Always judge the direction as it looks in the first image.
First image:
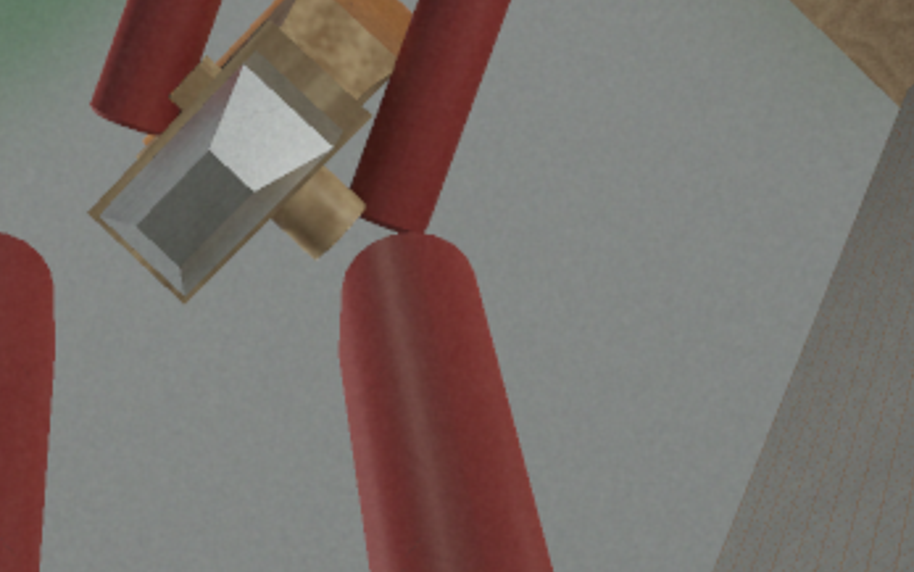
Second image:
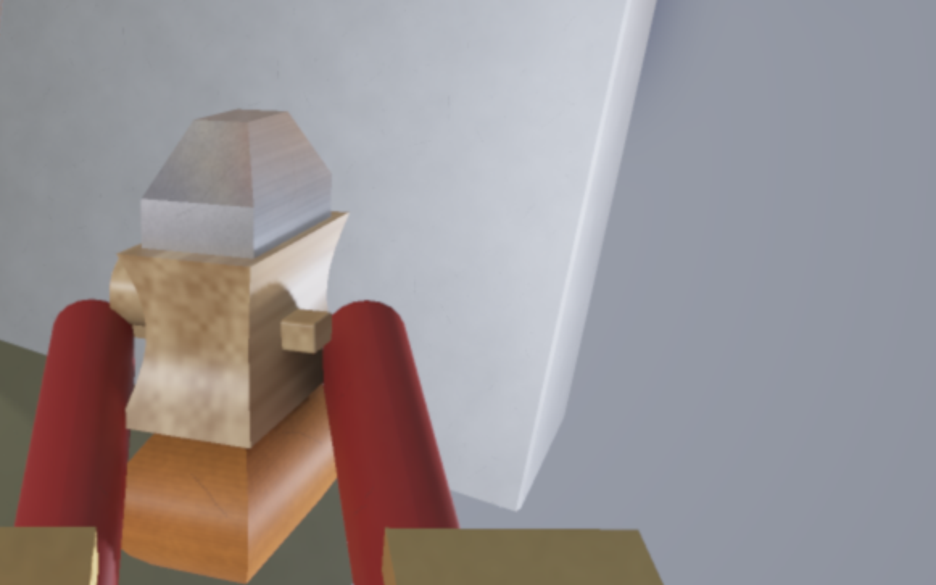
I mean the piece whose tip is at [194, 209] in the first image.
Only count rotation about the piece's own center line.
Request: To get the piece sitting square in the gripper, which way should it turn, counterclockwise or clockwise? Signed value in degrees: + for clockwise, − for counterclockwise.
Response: -24
